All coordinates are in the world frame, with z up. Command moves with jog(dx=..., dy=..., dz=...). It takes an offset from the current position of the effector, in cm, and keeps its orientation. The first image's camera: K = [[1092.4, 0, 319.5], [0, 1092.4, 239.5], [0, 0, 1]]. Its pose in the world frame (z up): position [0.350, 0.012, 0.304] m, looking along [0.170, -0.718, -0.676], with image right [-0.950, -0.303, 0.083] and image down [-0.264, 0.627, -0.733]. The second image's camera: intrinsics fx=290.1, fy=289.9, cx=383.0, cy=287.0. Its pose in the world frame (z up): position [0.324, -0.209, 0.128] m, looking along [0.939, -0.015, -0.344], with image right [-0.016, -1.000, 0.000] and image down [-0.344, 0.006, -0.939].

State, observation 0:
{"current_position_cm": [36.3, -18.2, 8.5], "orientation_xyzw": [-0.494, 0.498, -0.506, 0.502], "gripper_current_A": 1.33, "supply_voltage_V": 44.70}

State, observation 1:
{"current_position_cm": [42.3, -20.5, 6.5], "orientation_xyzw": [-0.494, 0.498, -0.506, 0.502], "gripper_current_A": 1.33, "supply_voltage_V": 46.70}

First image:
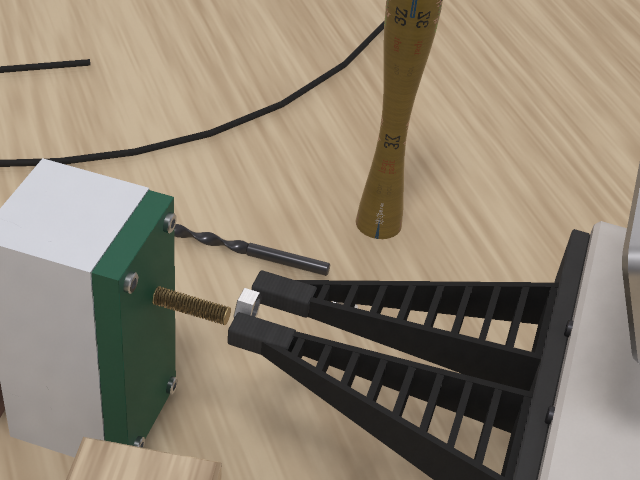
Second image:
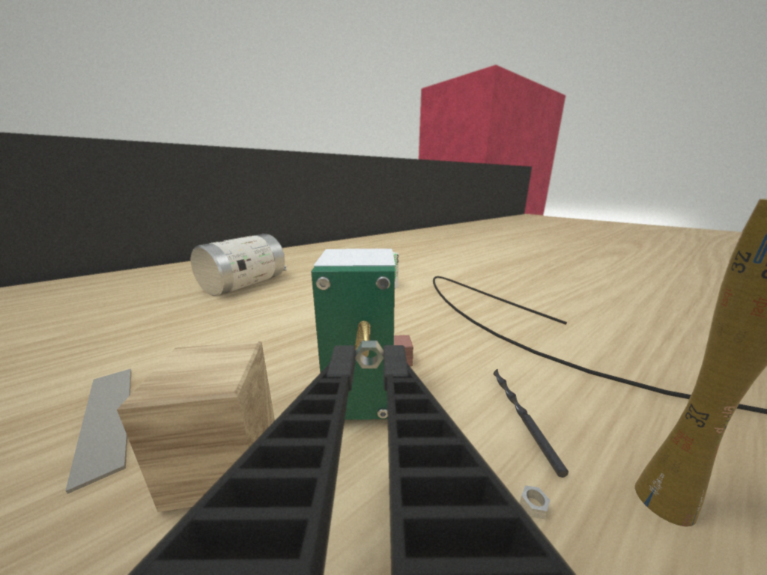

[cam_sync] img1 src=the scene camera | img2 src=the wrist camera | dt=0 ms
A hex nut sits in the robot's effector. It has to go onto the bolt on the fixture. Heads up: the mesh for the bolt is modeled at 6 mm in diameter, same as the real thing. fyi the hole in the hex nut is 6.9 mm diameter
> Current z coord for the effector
6.5 cm
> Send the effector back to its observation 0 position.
jog(dx=-6.0, dy=2.3, dz=2.0)
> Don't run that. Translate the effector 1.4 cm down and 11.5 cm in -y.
jog(dx=0.0, dy=-11.5, dz=-1.4)
